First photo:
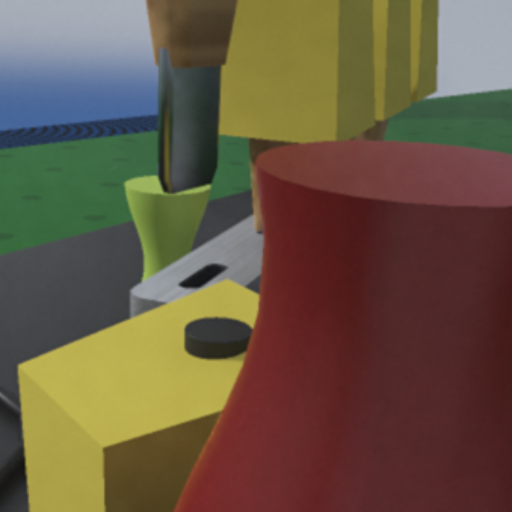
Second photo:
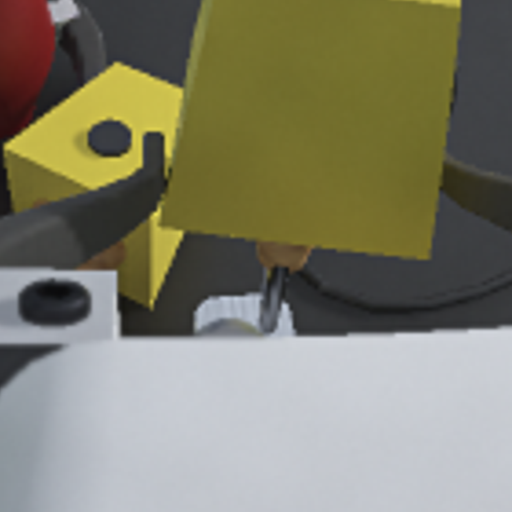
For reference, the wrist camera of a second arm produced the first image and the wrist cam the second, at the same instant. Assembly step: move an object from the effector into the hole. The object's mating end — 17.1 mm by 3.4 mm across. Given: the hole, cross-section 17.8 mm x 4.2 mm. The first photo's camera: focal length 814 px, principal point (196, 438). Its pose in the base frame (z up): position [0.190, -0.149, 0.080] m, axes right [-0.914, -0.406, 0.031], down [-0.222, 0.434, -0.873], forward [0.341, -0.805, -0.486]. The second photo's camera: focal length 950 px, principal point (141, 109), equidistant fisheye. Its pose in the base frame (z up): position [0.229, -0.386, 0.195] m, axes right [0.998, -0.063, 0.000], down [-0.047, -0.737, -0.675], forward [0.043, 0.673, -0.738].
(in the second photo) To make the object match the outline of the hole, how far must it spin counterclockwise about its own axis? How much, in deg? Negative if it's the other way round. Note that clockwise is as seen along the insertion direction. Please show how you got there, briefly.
Across its tip, its midline runs from (261, 301) to (276, 303)
Matched to the hole, that would run from (261, 302) to (276, 301)
So it's rolled about 13° clockwise
So: 13
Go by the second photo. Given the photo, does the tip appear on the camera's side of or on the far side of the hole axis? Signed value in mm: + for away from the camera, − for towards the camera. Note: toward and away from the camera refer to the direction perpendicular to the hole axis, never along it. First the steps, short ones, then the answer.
The second photo: tip at (268, 302), hole at (253, 376)
The first photo: tip at (187, 187), hole at (203, 275)
Let g be the gap along the axis, d the offset away from the second photo's camera, and s the offset to the right in the second photo
s ≈ -0.2 mm
In the second photo it looks 14.0 mm out along the axis: 0.46 g + 0.89 d = 14.0
In the first photo it looks 16.9 mm out along the axis: 0.95 g - 0.23 d + 0.2 s = 16.9
Solving: g = 19.2 mm, d = 5.8 mm
So: 5.8
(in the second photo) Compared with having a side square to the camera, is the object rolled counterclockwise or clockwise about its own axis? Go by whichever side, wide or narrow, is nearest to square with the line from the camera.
counterclockwise
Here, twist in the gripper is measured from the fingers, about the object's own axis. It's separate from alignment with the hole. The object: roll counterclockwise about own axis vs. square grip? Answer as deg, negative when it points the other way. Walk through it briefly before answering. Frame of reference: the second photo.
Across its tip, its midline runs from (261, 301) to (276, 303)
Square in the fingers, that would run from (261, 302) to (276, 301)
So it's rolled about 9° clockwise
So: -9
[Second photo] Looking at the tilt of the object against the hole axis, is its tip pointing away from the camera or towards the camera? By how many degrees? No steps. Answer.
0 degrees
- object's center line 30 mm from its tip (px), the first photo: (192, 15)
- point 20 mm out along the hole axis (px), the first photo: (207, 179)
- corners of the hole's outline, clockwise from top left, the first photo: (177, 285), (211, 263), (228, 266), (196, 289)
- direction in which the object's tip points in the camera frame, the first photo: [-0.03, 0.87, 0.49]
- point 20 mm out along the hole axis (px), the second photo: (264, 327)
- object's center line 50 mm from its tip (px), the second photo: (305, 120)
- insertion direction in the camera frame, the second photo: [0.00, 0.67, 0.74]
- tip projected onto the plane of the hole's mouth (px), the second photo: (258, 350)
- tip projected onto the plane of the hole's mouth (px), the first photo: (185, 281)
